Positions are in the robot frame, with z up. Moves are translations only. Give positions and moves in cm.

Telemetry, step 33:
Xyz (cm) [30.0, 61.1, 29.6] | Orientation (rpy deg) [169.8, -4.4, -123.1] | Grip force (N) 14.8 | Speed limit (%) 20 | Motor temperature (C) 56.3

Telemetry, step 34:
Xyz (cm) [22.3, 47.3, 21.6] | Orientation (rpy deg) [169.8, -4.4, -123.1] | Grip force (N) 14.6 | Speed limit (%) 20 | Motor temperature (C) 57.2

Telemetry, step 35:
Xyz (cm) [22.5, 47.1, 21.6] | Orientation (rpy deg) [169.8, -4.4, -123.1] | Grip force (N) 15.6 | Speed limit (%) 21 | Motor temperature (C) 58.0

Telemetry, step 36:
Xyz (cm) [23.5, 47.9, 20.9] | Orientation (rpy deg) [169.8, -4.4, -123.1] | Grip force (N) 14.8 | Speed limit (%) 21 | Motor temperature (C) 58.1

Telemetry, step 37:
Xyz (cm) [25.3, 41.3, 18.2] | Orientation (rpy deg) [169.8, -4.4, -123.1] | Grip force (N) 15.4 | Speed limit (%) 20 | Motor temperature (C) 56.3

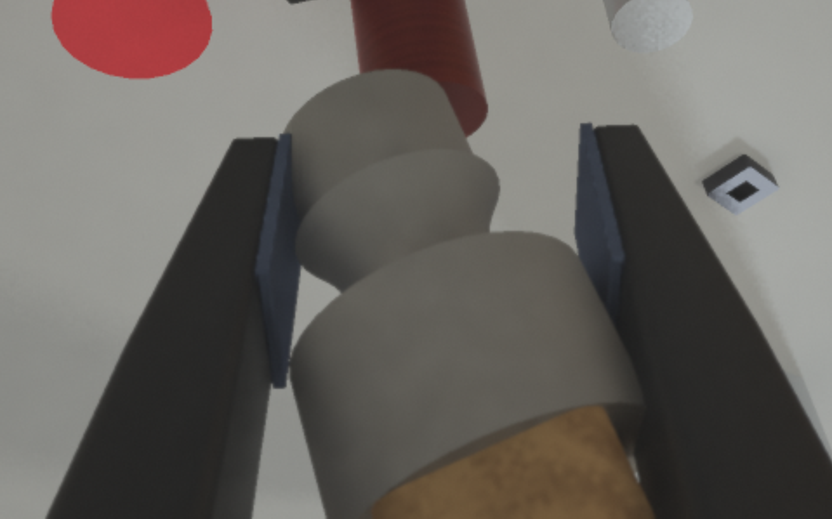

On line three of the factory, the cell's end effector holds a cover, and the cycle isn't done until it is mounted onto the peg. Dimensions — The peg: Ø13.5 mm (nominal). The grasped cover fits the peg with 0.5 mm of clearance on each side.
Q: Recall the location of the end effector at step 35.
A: [22.5, 47.1, 21.6]
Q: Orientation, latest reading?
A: [169.8, -4.4, -123.1]
